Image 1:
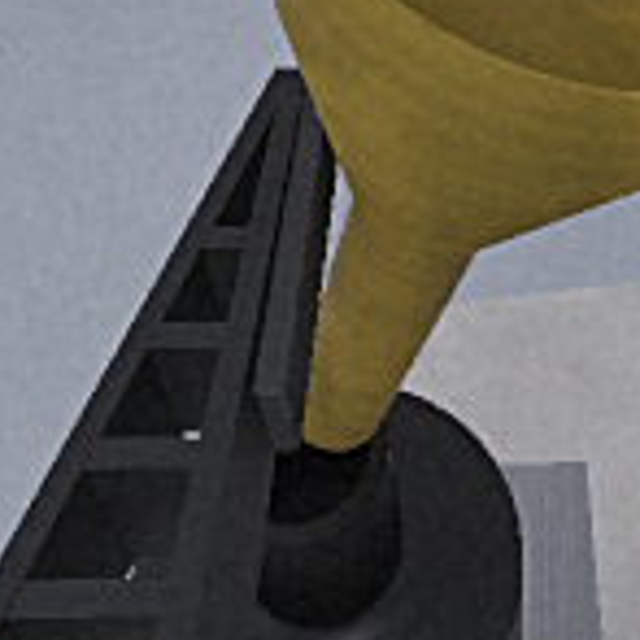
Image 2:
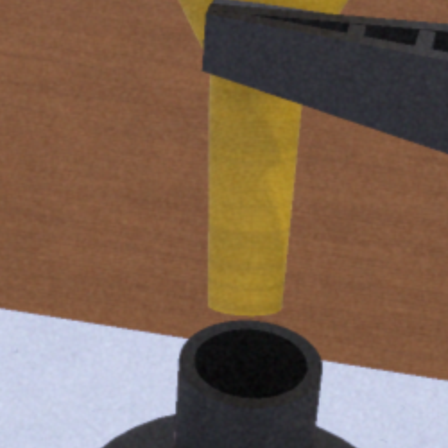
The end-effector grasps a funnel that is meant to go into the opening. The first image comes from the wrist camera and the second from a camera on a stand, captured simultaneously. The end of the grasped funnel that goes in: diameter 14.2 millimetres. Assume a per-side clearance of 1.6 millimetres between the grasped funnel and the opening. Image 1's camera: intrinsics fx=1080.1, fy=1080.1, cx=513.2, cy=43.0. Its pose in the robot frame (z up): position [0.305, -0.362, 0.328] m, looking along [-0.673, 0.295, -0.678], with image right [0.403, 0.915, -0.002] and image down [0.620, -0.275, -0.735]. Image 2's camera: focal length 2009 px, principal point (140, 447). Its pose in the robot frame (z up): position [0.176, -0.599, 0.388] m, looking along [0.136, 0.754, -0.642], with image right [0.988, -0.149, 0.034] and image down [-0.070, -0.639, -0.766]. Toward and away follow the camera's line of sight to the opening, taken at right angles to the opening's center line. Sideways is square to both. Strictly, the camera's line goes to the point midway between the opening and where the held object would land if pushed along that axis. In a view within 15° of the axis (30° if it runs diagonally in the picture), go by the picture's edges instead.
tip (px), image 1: (334, 407)
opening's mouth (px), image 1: (298, 454)
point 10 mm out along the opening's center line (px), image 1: (286, 413)
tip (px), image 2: (244, 305)
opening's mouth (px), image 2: (250, 363)
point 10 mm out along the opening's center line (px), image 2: (255, 310)
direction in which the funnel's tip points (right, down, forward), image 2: [-0.03, 0.94, 0.33]
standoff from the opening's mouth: 7 mm
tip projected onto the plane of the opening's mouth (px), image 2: (241, 341)
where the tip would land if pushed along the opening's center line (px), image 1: (340, 434)
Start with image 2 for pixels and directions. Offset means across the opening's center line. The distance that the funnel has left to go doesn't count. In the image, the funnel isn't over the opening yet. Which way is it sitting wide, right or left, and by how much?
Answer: Left, 2 mm
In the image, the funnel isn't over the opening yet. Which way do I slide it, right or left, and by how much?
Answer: Right, 2 mm
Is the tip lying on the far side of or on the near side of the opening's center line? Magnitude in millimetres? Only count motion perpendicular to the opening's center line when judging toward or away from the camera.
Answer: far side, 5 mm
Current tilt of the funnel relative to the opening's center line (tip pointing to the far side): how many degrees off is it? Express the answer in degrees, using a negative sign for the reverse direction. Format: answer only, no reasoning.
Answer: -20.7
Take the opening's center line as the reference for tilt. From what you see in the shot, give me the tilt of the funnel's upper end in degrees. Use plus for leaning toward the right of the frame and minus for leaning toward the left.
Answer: -1.8°
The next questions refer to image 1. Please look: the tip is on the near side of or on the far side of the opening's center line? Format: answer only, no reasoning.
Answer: far side
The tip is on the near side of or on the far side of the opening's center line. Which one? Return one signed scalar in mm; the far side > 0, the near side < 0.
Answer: 1
